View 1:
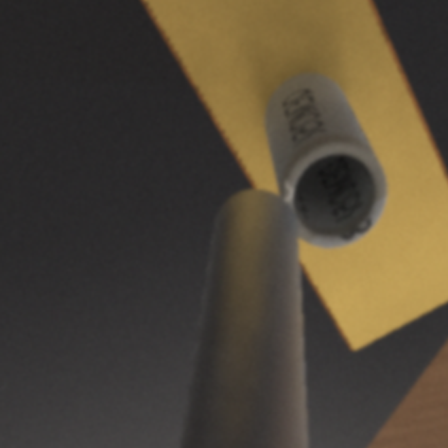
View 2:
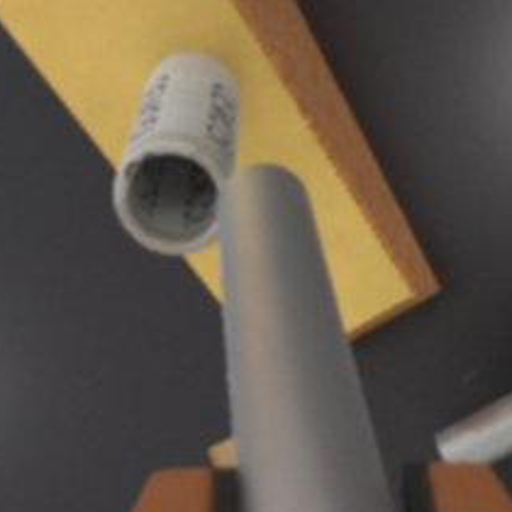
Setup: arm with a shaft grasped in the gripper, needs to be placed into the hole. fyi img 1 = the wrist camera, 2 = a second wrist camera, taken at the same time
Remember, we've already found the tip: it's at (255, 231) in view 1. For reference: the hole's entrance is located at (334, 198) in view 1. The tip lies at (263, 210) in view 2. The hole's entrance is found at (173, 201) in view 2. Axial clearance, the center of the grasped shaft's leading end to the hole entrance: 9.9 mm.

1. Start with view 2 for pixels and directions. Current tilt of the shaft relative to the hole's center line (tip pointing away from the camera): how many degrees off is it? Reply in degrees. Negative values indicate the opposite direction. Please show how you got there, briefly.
Tip at (263, 210)
50 mm back along its center line: (291, 375)
If it were straight, that would be at (260, 377)
The difference has a component of 5.1 px toward the camera
At about 6.79 px/mm, that's 5.1 / 6.79 = 0.8 mm
Its tail end leans asin(0.8 / 50) = 1° that way, so its tip points away from the camera
Final answer: 1
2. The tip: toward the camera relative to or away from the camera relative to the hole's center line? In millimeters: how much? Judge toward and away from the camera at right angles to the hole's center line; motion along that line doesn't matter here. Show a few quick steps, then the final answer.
View 2: tip at (263, 210), hole at (173, 201)
View 1: tip at (255, 231), hole at (334, 198)
Let g be the gap along the axis, d the offset away from view 2's camera, and s the offset to the right in view 2
s ≈ 15.3 mm
In view 2 it looks -2.2 mm out along the axis: 0.4 g + 0.91 d - 0.1 s = -2.2
In view 1 it looks -0.2 mm out along the axis: 0.37 g - 0.77 d - 0.52 s = -0.2
Solving: g = 10.1 mm, d = -5.2 mm
Final answer: 5.2 mm toward
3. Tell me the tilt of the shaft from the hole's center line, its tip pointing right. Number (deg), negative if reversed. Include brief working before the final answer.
Tip at (263, 210)
50 mm back along its center line: (291, 375)
If it were straight, that would be at (260, 377)
The difference has a component of 31.2 px right
At about 7.99 px/mm, that's 31.2 / 7.99 = 3.9 mm
Its tail end leans asin(3.9 / 50) = 4° that way, so its tip points left
Final answer: -4
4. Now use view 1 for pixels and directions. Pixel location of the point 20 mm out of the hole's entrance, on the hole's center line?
(349, 239)
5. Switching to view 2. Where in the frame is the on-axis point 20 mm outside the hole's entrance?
(163, 253)
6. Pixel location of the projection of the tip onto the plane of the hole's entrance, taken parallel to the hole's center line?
(263, 186)
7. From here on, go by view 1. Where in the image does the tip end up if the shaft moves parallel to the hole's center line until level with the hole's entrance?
(253, 211)
